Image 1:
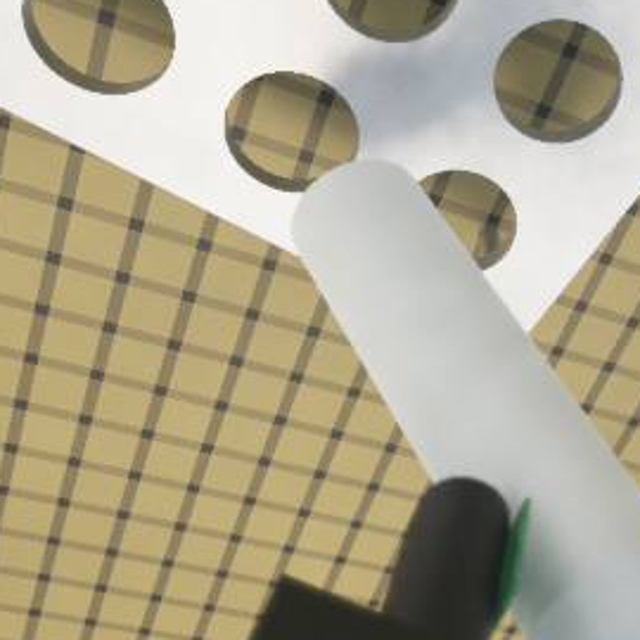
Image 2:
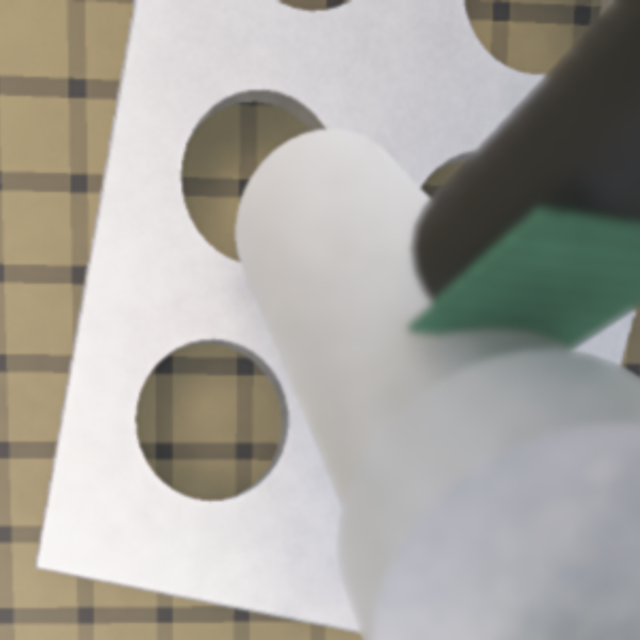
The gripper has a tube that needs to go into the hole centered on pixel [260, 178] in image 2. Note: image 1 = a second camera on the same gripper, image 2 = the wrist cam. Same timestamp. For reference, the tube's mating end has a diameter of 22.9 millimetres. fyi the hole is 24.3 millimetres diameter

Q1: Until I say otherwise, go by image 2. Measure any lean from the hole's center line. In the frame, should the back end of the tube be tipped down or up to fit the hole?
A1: up

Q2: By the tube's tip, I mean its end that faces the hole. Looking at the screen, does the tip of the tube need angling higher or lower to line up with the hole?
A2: Lower

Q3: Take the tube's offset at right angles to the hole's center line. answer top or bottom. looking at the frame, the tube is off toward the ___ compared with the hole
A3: bottom

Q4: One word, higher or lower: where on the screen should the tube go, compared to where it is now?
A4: higher

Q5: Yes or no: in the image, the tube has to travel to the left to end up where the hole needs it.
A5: Yes

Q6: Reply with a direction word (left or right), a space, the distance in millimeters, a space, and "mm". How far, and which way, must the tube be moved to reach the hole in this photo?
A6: left 3.0 mm

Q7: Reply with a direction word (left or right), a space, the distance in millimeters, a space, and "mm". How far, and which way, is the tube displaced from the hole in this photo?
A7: right 3.0 mm
